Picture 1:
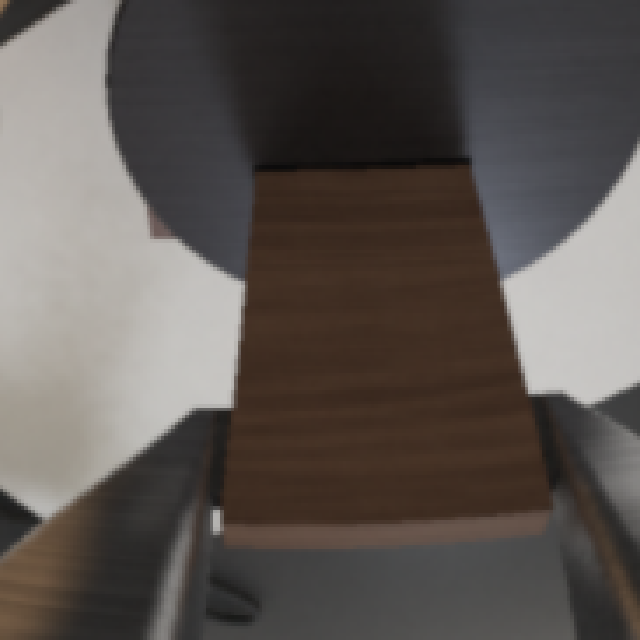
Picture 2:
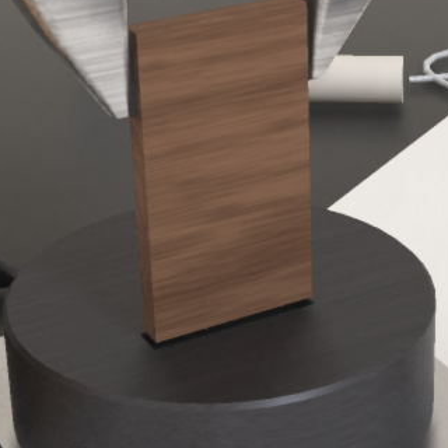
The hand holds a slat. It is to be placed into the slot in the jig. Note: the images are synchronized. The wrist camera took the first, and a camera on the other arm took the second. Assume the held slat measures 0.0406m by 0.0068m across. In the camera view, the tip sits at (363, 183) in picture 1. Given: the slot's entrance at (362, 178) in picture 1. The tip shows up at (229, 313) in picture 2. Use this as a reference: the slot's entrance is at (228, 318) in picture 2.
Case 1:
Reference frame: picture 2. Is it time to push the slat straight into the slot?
Yes. It's lined up and straight, so guide it straight in.
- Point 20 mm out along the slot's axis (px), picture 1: (369, 248)
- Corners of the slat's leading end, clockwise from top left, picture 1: (255, 171), (470, 164), (467, 193), (257, 199)
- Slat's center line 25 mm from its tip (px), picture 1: (371, 274)
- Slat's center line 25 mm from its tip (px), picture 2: (225, 217)
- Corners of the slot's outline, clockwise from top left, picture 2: (142, 334), (297, 290), (312, 303), (155, 348)
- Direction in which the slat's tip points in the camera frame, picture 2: [0.03, 0.93, 0.37]
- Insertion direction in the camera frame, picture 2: [0.03, 0.93, 0.36]
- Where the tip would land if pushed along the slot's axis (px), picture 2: (229, 318)
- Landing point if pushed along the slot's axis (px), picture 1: (363, 179)
